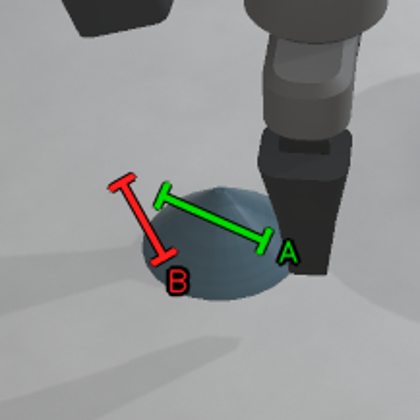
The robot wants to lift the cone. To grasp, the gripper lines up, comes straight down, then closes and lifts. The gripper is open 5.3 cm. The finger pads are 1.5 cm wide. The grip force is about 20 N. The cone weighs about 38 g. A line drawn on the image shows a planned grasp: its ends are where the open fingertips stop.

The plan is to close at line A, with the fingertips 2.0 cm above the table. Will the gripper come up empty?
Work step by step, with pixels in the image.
Open fingertips: (162, 195) and (264, 241)
Way in: clear.
The fingers overlap it by 1.1 cm from their tips.
They meet a corner or a slope.
That's too steep for friction to hold.
Answer: Yes.
